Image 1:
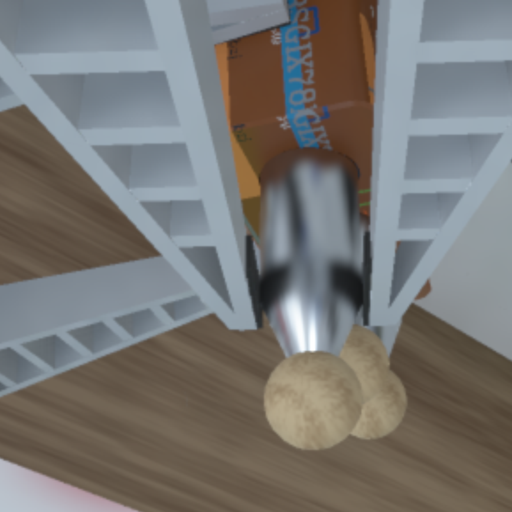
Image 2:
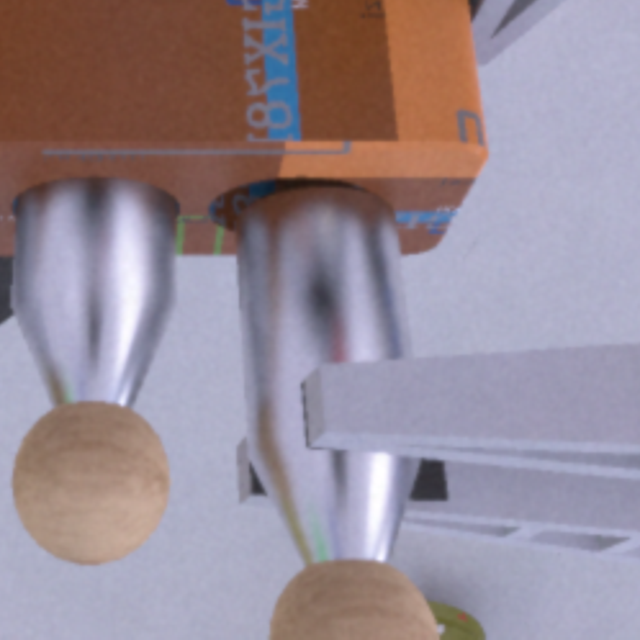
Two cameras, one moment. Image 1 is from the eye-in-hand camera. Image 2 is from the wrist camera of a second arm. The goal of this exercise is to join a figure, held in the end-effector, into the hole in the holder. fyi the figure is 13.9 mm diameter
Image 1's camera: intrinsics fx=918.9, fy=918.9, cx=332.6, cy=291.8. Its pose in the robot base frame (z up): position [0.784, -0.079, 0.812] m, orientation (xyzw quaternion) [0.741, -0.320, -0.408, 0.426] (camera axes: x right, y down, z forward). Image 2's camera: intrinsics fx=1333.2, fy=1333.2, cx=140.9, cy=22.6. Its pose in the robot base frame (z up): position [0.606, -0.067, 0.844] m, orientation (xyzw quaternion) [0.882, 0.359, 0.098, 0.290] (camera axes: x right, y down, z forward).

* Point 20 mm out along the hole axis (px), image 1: [319, 302]
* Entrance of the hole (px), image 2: [292, 209]
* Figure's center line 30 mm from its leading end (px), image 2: [348, 585]
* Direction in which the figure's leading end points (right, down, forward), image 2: [-0.02, -0.85, 0.53]
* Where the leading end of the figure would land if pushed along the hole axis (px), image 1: [309, 171]

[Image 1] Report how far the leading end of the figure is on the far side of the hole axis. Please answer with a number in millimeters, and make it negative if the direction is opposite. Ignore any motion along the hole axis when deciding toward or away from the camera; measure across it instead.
-2

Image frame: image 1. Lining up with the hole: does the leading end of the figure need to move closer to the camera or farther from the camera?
Farther
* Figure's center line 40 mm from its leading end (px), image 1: [314, 445]
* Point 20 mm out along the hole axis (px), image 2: [306, 445]
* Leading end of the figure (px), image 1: [309, 173]
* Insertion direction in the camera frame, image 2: [0.00, -0.87, 0.49]
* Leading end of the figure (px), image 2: [314, 216]
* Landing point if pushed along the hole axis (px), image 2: [313, 211]

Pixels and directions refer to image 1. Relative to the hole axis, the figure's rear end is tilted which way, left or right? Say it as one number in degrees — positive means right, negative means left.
-3

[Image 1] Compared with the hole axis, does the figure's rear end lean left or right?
Left
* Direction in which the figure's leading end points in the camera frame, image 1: [-0.03, -0.89, 0.45]
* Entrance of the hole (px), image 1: [309, 178]
